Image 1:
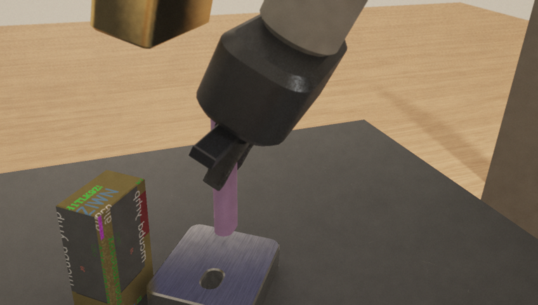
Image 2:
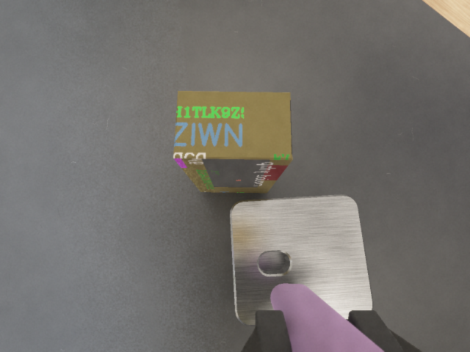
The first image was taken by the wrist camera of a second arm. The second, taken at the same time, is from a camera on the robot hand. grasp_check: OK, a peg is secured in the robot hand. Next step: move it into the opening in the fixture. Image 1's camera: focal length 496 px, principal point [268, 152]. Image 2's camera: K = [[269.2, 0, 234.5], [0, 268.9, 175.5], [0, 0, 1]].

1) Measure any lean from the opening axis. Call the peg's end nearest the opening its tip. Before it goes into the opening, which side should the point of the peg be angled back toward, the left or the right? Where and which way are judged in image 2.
It should be angled back toward the left.
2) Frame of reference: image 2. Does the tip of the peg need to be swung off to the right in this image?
No.
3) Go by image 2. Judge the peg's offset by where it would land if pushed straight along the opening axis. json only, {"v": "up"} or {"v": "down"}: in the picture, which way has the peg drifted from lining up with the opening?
{"v": "down"}
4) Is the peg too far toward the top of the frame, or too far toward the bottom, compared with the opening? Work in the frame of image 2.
Too far toward the bottom
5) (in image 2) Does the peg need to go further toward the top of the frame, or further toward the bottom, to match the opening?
Further toward the top
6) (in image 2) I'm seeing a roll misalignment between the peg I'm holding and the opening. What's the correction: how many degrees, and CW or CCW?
3.4° CCW
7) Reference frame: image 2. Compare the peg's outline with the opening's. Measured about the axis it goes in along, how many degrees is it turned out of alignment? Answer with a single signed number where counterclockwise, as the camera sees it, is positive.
-3.4 degrees
